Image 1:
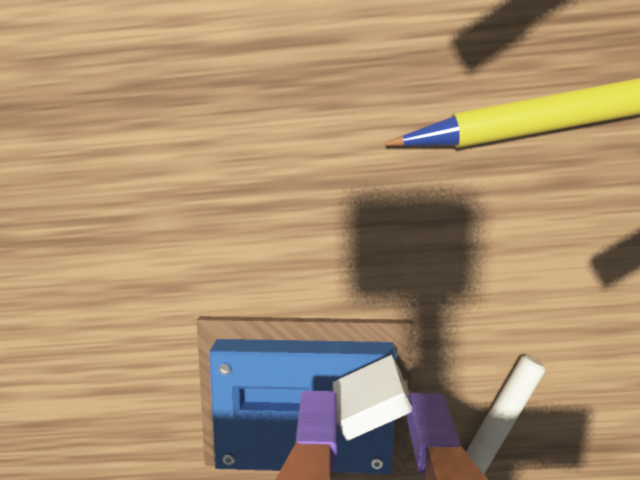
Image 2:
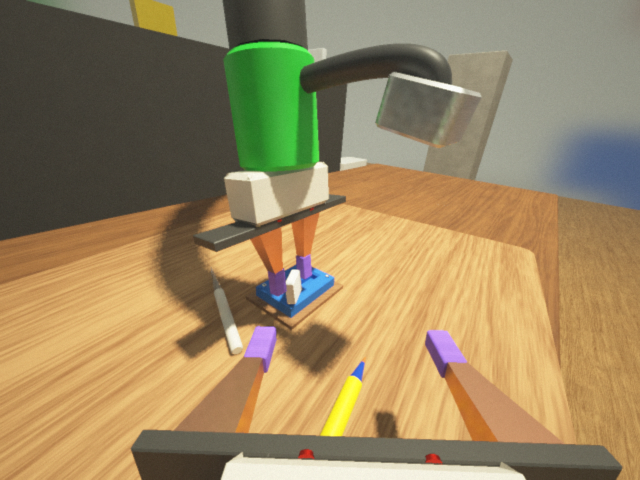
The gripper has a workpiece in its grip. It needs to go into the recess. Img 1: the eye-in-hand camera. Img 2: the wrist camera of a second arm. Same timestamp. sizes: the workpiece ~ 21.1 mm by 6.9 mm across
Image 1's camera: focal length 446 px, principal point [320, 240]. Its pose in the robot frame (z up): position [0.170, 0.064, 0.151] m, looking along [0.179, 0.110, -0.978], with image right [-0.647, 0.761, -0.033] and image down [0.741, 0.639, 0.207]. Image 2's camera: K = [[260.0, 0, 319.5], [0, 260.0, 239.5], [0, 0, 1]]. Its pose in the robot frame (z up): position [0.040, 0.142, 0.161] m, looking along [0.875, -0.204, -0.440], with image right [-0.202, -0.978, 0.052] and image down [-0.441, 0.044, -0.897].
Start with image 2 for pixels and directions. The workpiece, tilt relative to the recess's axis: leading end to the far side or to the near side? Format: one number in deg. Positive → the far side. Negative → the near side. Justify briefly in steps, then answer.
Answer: If it were straight, the workpiece would be seen about 51° from end-on
It's seen about 53° from end-on
Its rear end leans 53 - 51 = 2° to the far side, so its leading end points to the near side
Answer: -2
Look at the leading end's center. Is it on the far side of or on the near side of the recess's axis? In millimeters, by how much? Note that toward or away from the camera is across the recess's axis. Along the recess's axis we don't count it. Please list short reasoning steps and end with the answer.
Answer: Image 2: leading end at [294, 296], recess at [307, 278]
Image 1: leading end at [366, 375], recess at [271, 403]
Let g be the gap along the axis, d the offset away from image 2's camera, and s the offset to the right in image 2
s ≈ -11.1 mm
In image 2 it looks -16.0 mm out along the axis: 0.82 g + 0.57 d + 0.01 s = -16.0
In image 1 it looks 27.8 mm across the axis (right is positive): -0.58 d - 0.81 s = 27.8
Solving: g = 3.2 mm, d = -32.4 mm
Answer: Near side, 32.4 mm
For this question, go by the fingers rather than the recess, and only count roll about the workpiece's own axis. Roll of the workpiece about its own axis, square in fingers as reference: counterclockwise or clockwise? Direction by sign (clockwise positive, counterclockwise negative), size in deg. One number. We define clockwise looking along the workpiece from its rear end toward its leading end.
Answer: -28
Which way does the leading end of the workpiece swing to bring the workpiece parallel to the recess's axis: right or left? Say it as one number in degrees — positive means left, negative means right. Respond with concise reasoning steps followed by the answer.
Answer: Leading end at [294, 296]
20 mm back along its center line: [292, 277]
If it were straight, that would be at [295, 277]
The difference has a component of 2.6 px left
At about 1.21 px/mm, that's 2.6 / 1.21 = 2.1 mm
Its rear end leans asin(2.1 / 20) = 6° that way, so its leading end points right
Answer: 6
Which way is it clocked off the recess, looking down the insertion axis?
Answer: Counterclockwise
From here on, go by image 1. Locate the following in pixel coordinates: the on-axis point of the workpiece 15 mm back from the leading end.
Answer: [372, 405]
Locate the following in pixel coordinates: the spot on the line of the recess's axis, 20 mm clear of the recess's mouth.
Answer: [261, 441]
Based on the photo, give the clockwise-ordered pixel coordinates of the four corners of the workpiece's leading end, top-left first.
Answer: [336, 381], [389, 356], [396, 368], [343, 393]
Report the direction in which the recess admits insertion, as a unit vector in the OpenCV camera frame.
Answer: [0.03, -0.21, 0.98]
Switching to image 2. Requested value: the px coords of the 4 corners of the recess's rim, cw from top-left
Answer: [296, 281], [311, 272], [318, 275], [303, 285]
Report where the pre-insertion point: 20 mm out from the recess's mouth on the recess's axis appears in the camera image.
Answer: [308, 260]
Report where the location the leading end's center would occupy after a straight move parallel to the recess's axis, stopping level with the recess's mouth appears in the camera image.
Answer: [294, 299]
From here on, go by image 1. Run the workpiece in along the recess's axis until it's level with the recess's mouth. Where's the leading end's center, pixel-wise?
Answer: [365, 370]
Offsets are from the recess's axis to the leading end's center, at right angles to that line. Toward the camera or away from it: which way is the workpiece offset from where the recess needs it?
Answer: Toward
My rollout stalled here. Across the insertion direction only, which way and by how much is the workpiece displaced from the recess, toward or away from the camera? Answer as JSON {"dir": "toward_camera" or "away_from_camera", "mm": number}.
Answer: {"dir": "toward_camera", "mm": 14.6}
